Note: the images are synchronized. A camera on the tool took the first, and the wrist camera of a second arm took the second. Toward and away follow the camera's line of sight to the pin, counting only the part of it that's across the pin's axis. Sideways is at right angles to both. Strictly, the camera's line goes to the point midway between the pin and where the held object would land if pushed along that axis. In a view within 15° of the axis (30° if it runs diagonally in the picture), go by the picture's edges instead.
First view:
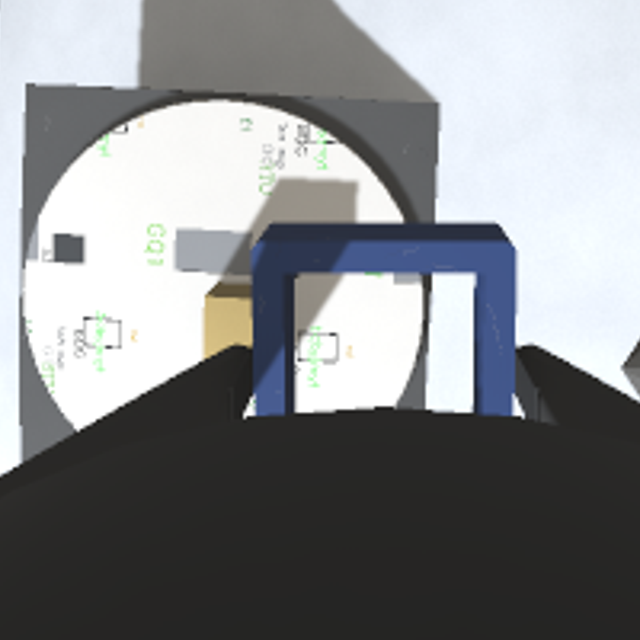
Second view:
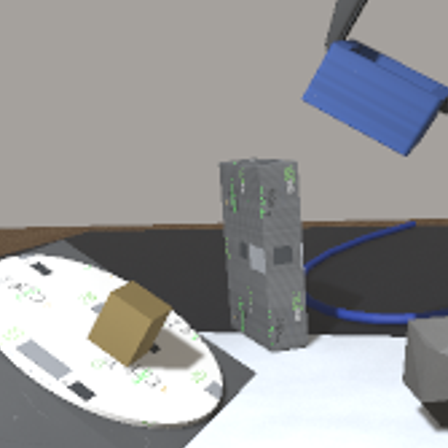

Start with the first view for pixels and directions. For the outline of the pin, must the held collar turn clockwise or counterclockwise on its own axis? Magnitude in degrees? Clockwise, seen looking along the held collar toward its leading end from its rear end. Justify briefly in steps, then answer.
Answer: Across its leading end, its midline runs from (266, 338) to (502, 338)
Matched to the pin, that would run from (266, 333) to (502, 343)
So it's rolled about 3° counterclockwise
Answer: Clockwise, 3 deg
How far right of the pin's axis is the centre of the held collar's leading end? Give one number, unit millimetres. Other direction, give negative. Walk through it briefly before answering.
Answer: Leading end at (384, 339), pin at (243, 338)
Gap along the axis ≈ 89.5 mm
Pushed straight on, it lands at (384, 261)
Its miss has a component of 141.8 px right
Scale that way ≈ 4.29 px/mm
Offset = 141.8 / 4.29 = 33.1 mm
Answer: 33.1
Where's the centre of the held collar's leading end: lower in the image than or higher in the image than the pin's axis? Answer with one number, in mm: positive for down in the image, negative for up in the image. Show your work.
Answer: Leading end at (384, 339), pin at (243, 338)
Gap along the axis ≈ 89.5 mm
Pushed straight on, it lands at (384, 261)
Its miss has a component of 78.1 px up in the image
Scale that way ≈ 4.22 px/mm
Offset = 78.1 / 4.22 = 18.5 mm
Answer: -18.5
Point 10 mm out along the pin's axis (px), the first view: (237, 347)
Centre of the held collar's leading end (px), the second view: (362, 121)
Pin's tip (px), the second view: (142, 300)
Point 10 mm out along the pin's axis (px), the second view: (154, 278)
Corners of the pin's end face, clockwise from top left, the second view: (110, 291), (132, 280), (172, 308), (152, 320)
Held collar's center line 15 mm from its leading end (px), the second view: (388, 79)
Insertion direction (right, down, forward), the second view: [-0.39, 0.80, 0.46]
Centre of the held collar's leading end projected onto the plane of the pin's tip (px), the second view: (232, 334)
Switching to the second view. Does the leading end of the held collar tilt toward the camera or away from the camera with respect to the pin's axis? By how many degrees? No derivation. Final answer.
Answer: Away, 2 deg
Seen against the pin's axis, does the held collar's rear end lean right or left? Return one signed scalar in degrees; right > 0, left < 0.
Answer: 0
